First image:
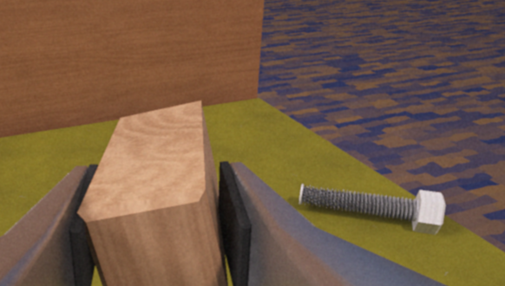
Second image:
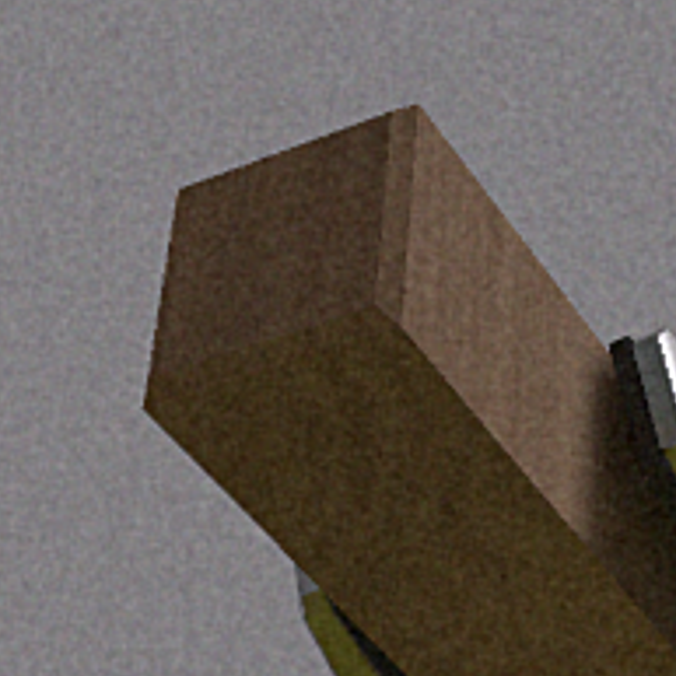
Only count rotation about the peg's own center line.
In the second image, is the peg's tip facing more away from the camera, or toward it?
toward
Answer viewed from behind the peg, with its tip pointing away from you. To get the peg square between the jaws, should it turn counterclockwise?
no
